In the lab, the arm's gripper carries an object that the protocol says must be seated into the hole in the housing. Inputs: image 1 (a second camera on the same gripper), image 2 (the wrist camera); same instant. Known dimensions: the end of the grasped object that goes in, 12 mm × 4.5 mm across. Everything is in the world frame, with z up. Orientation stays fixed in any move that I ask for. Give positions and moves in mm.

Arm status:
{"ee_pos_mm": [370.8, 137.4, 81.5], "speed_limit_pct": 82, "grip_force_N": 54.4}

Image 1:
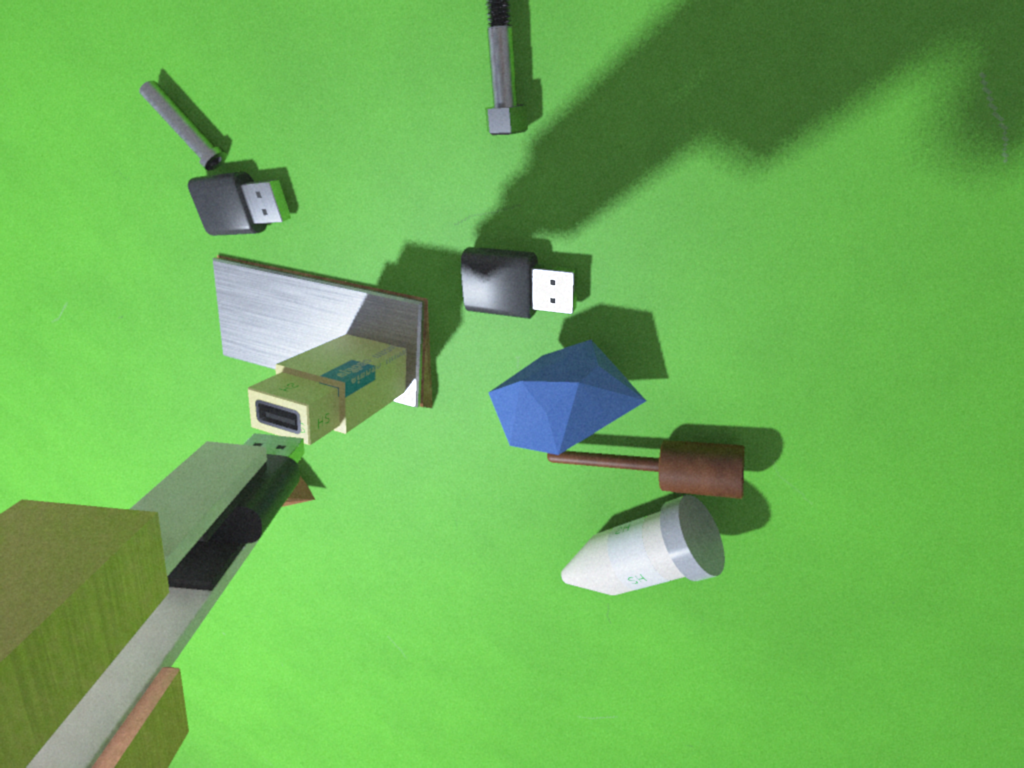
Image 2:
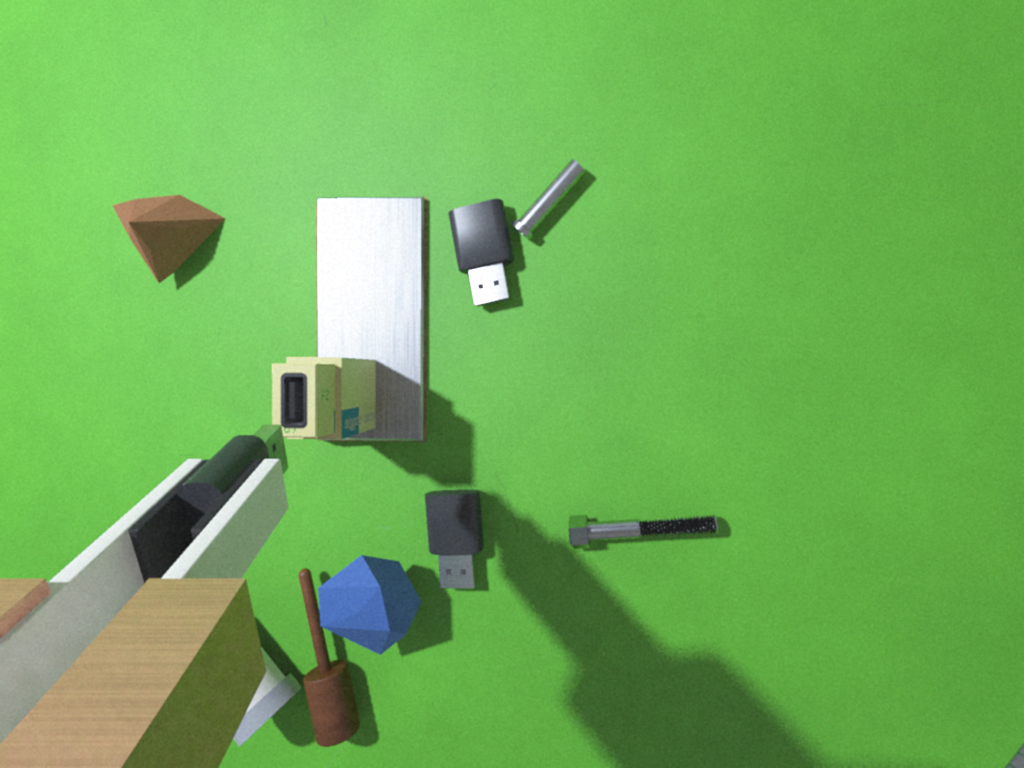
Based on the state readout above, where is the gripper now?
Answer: [370.8, 137.4, 81.5]

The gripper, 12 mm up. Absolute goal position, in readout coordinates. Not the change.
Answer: [370.8, 137.4, 93.5]
